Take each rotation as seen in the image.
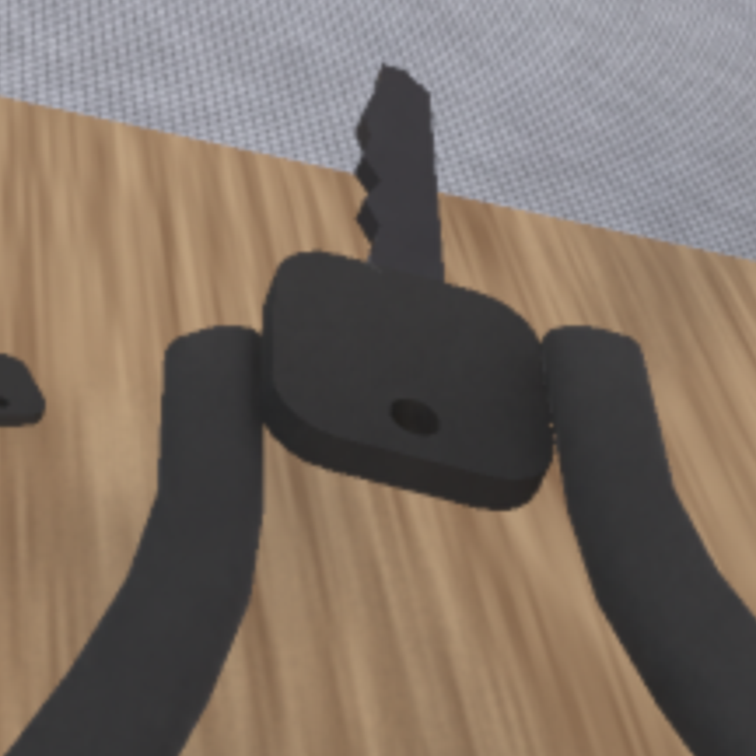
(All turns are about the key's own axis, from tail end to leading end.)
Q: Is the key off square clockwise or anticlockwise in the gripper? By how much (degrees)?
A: 17° clockwise
